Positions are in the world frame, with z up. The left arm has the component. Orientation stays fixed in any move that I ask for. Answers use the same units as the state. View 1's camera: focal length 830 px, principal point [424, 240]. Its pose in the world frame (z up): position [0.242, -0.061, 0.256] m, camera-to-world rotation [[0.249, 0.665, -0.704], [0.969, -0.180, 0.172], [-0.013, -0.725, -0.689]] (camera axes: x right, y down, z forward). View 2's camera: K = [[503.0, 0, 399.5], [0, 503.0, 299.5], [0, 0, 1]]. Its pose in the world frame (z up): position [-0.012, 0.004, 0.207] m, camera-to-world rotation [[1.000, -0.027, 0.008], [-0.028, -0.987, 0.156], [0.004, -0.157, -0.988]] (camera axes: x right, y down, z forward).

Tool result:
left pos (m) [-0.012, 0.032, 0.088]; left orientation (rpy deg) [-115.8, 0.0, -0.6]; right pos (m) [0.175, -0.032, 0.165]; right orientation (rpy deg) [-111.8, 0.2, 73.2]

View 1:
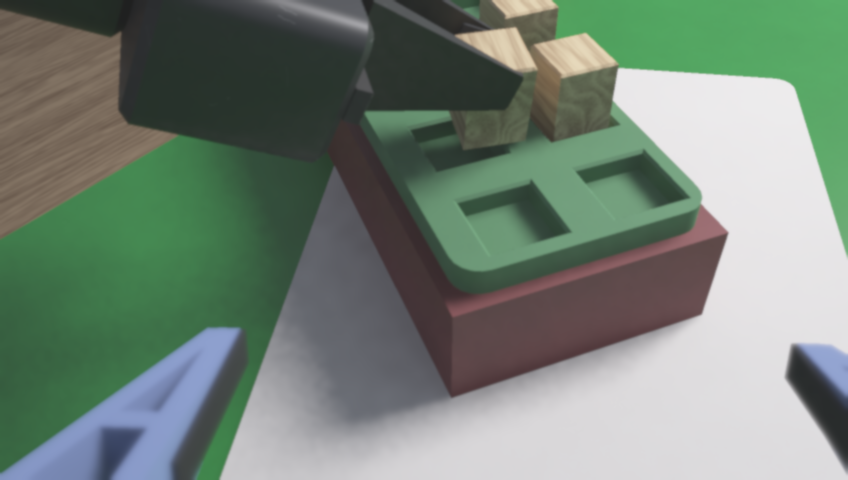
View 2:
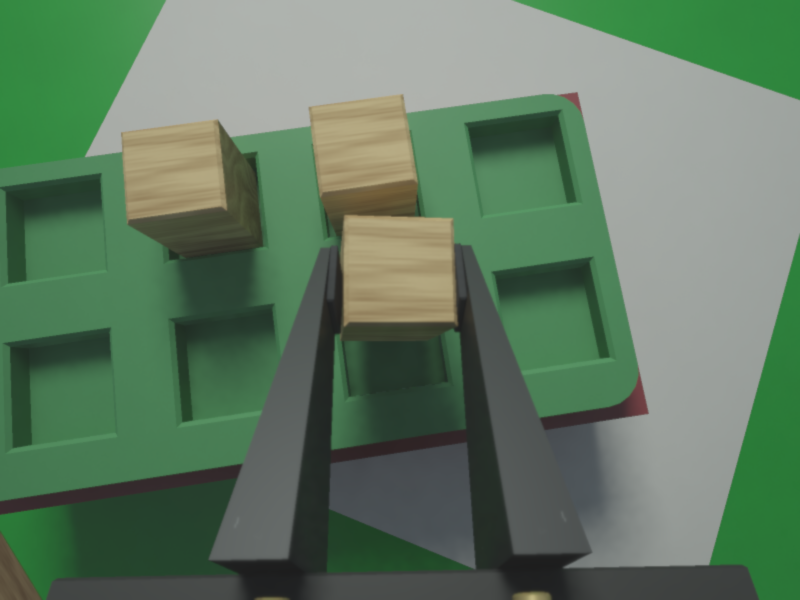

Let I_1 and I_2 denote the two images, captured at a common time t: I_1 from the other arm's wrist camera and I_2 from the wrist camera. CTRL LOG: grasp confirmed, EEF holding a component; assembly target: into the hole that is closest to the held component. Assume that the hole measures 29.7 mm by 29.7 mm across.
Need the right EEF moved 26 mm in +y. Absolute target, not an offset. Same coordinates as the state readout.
[0.175, -0.006, 0.165]

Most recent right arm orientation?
[-111.8, 0.2, 73.2]

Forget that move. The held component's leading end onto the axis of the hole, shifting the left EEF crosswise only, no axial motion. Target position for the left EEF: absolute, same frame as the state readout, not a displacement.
[-0.010, 0.020, 0.088]
